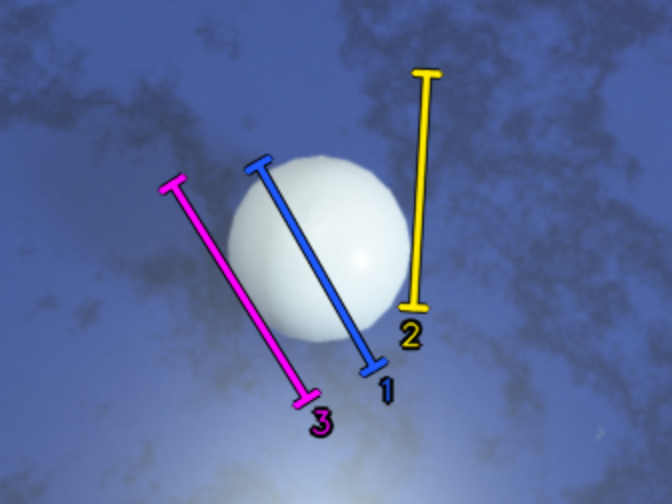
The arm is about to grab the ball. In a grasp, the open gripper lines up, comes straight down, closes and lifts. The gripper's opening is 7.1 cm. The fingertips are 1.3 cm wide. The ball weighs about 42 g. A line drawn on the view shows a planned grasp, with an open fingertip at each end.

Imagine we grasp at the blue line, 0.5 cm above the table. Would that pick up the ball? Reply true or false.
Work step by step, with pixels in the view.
Open fingertips: (258, 164) and (373, 367)
Way in: clear.
The fingers overlap it by 4.6 cm from their tips.
Width at the pads: 5.0 cm
Once gripped, the pads press on it head-on.
Weight: about 42 g
Center of mass: (319, 247), 0.0 cm horizontally from the middle of where it's gripped
The pads can hold that.
Answer: true
